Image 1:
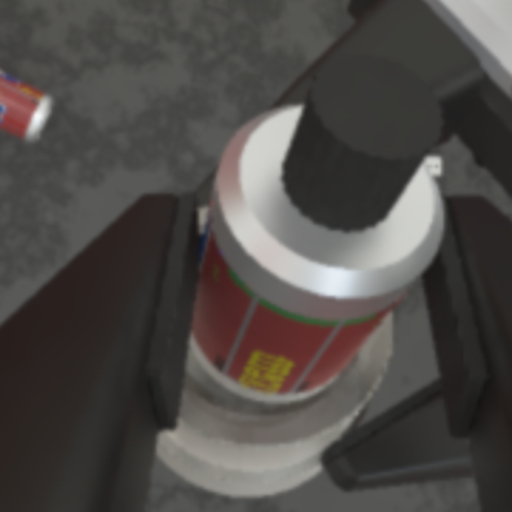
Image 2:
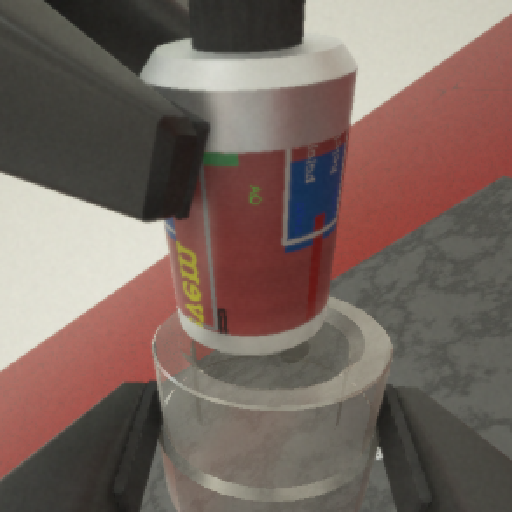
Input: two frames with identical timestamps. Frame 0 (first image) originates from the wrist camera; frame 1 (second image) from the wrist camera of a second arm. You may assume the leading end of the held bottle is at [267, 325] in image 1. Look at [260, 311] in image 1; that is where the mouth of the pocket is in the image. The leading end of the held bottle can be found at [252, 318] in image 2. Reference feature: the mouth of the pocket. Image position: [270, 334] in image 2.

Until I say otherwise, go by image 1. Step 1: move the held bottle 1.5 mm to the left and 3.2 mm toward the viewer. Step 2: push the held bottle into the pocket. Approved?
Not yet. That move goes the wrong way. Swing the held bottle's back end 6.1 deg to the left and 4.1 deg toward the viewer, pivoting on its leading end. Move the held bottle 1.5 mm to the left and 3.2 mm away from the viewer. Then push it straight in.
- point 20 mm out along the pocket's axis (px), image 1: [272, 250]
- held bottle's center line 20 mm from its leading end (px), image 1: [300, 259]
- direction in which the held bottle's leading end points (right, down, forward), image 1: [-0.19, 0.50, 0.85]
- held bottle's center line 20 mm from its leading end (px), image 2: [250, 197]
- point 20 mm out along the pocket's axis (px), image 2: [275, 213]
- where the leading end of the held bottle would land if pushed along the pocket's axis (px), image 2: [252, 331]
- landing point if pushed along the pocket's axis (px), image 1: [265, 331]
